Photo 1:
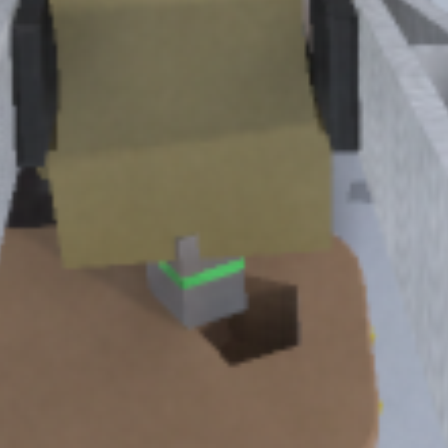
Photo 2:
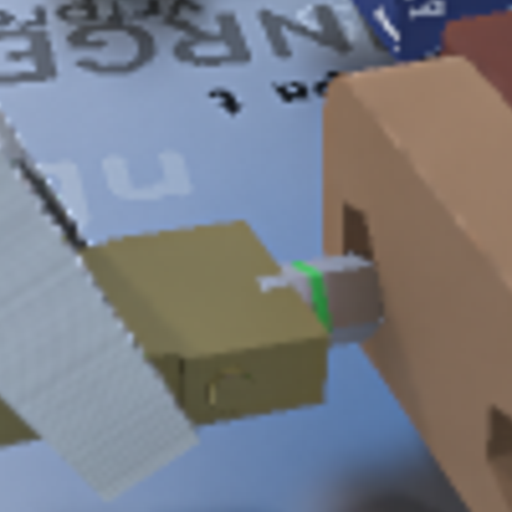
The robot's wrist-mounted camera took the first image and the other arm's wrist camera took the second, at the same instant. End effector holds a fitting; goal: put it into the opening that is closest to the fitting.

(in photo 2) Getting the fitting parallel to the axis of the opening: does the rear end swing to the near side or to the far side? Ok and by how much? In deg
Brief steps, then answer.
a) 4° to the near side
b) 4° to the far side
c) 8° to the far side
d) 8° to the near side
If it were straight, the fitting would be seen about 72° from end-on
It's seen about 68° from end-on
Its rear end leans 72 - 68 = 4° to the near side, so its tip points to the far side
Answer: b

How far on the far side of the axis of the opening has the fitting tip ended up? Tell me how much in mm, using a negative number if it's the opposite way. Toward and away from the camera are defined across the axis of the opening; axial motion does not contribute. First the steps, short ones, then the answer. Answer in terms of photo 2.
Photo 2: tip at x=367, y=295, opening at x=358, y=249
Photo 1: tip at x=201, y=288, opening at x=249, y=316
Let g be the gap along the axis, d the offset away from photo 2's camera, and s the offset downward in photo 2
s ≈ 4.4 mm
In photo 2 it looks 0.0 mm out along the axis: 0.95 g + 0.32 d = 0.0
In photo 1 it looks -3.9 mm across the axis (right is positive): 0.8 d - 0.6 s = -3.9
Solving: g = 0.5 mm, d = -1.6 mm
Answer: -1.6

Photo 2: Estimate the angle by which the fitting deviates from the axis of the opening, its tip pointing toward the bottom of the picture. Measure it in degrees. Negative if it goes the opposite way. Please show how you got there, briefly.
Tip at x=367, y=295
20 mm back along its center line: x=165, y=328
If it were straight, that would be at x=163, y=338
The difference has a component of 9.5 px toward the top of the picture
At about 11.14 px/mm, that's 9.5 / 11.14 = 0.9 mm
Its rear end leans asin(0.9 / 20) = 3° that way, so its tip points toward the bottom of the picture
Answer: 3

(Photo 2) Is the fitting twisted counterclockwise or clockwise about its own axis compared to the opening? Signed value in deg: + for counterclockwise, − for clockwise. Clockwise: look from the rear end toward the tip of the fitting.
1
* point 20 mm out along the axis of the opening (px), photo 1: x=247, y=136
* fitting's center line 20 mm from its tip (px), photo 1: x=188, y=123
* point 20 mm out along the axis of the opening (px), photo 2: x=154, y=290
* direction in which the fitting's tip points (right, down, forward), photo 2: [0.90, -0.20, 0.38]
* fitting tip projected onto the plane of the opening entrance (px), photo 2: x=372, y=294
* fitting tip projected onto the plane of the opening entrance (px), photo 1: x=202, y=292
